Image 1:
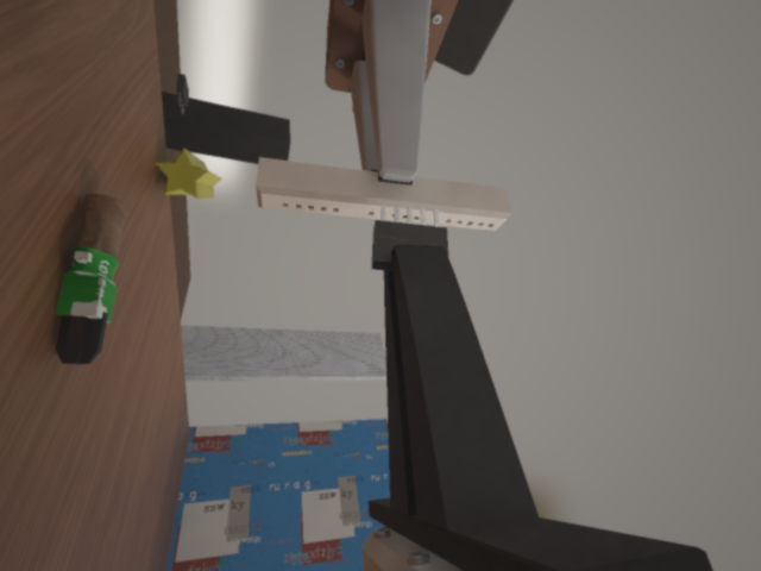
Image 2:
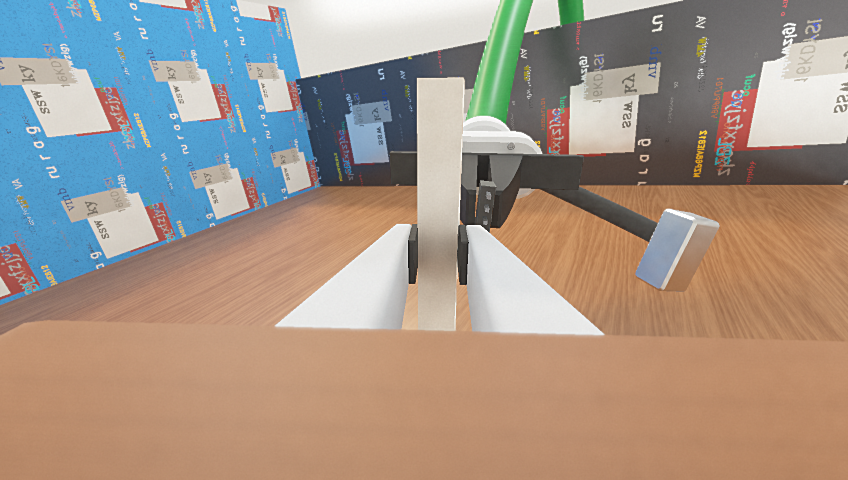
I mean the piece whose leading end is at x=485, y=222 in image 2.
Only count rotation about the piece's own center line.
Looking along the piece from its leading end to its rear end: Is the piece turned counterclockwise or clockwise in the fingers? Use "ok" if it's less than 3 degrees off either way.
Clockwise
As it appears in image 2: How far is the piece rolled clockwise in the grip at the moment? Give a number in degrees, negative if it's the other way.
4.4
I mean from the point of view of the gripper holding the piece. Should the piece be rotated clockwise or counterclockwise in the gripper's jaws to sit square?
Clockwise
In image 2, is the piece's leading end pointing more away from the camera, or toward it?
Toward
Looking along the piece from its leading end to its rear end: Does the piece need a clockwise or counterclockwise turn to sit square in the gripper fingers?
Counterclockwise
